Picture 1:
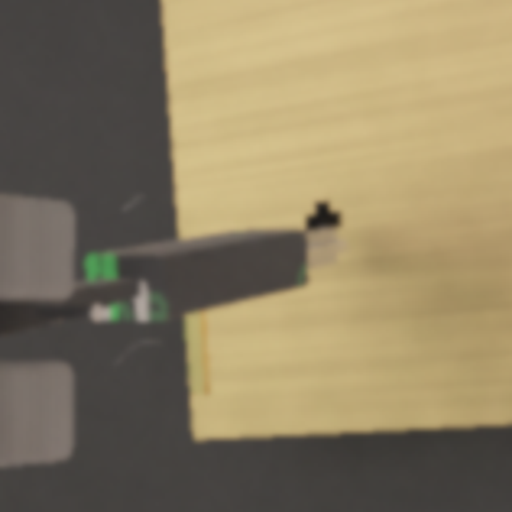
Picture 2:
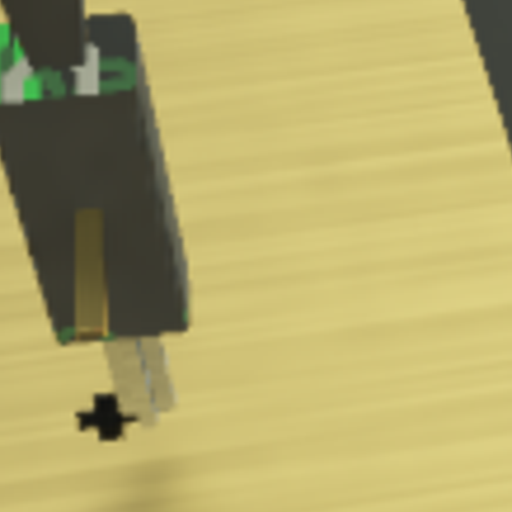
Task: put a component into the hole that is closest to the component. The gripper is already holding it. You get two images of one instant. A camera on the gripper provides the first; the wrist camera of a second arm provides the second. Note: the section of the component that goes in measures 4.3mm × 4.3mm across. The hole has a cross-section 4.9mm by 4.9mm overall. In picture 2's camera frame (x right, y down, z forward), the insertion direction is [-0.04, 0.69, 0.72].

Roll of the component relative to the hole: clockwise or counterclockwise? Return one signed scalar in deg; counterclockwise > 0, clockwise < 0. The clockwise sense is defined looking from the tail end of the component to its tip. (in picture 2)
-7
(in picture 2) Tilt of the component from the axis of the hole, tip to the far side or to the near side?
Far side
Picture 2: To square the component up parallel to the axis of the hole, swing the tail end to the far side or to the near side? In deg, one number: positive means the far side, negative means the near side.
8
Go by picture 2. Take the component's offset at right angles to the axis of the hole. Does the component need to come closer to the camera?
No.
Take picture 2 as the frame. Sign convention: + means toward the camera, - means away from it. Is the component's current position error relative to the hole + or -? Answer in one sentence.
The error is +.
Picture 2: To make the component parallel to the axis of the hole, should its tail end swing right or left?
Right
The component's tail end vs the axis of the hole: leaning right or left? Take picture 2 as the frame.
Left
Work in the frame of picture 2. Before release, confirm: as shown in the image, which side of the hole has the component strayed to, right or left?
Right
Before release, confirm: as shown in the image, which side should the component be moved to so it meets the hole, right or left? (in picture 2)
Left
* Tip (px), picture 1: [332, 245]
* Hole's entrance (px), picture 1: [323, 221]
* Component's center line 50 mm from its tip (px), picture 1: [79, 297]
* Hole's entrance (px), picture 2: [108, 416]
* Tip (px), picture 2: [149, 406]
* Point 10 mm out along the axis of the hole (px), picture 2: [97, 332]
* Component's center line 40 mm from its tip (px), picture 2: [64, 79]
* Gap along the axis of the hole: 4.6 mm
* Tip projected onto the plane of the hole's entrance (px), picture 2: [153, 444]
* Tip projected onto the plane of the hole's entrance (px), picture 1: [349, 247]
